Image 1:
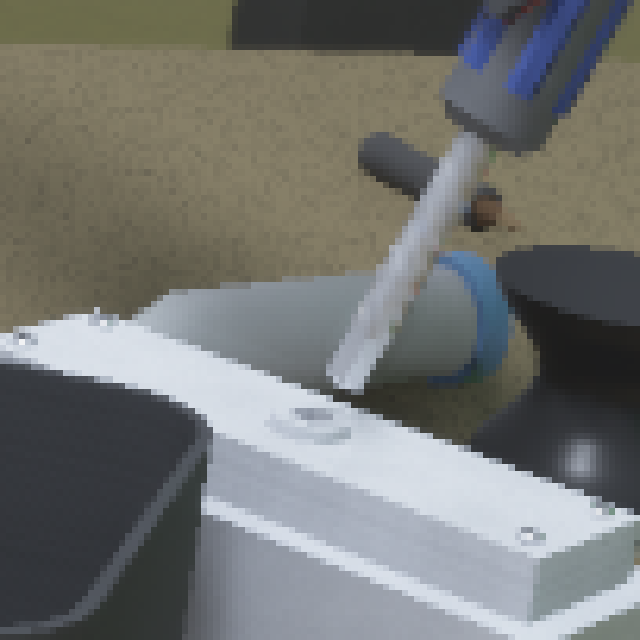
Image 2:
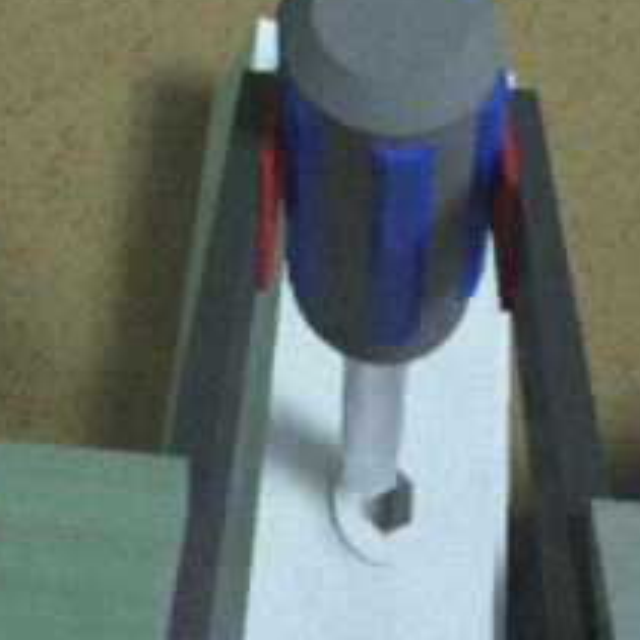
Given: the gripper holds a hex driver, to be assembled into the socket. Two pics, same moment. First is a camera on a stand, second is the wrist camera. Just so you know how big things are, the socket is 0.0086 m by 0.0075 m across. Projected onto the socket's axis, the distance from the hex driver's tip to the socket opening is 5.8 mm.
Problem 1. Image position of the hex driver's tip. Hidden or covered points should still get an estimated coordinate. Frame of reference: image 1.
(341, 382)

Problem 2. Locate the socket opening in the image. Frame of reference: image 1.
(312, 414)

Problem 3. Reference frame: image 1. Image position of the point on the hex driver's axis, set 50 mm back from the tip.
(482, 135)

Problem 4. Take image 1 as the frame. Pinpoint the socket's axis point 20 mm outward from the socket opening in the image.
(328, 306)

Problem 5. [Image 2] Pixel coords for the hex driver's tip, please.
(370, 467)

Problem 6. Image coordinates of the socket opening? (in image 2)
(386, 497)

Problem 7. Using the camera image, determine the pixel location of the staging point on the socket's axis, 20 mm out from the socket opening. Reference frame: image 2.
(434, 485)

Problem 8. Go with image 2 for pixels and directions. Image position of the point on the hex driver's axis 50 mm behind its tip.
(378, 280)

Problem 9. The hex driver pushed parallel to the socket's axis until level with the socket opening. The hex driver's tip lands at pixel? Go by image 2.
(358, 471)

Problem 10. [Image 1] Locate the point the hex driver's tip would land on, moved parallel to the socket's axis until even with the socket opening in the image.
(336, 414)

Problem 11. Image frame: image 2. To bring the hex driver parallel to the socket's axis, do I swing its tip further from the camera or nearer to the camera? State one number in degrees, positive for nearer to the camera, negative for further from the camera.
+11

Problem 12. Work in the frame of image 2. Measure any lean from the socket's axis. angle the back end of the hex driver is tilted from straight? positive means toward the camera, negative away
+11°

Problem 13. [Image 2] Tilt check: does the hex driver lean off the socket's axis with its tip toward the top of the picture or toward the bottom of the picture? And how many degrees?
Down, 19°

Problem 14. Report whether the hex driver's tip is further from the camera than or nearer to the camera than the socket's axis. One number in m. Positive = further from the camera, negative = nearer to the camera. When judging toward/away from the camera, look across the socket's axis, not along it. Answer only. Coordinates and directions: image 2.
-0.0030

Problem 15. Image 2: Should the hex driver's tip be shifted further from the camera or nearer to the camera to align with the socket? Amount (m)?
Further, 0.0030 m

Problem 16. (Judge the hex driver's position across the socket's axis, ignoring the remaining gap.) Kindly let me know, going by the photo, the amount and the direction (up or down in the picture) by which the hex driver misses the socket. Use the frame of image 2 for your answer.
Up, 3.7 mm

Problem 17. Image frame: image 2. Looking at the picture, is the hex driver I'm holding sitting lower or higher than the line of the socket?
higher

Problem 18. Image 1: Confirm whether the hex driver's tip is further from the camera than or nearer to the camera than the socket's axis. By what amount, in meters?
Further, 0.0022 m

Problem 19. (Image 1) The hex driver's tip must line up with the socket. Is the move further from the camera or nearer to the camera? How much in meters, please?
Nearer, 0.0022 m
